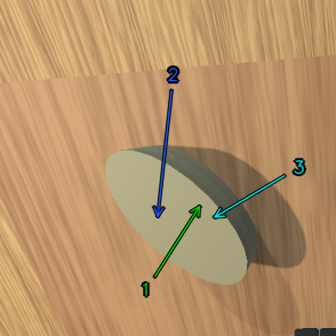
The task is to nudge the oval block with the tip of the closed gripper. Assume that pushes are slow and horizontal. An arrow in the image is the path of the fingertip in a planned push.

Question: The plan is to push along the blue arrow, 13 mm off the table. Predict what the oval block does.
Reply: It slides, and turns counterclockwise by about 50° (seen from above).

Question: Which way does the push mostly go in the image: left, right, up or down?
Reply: down
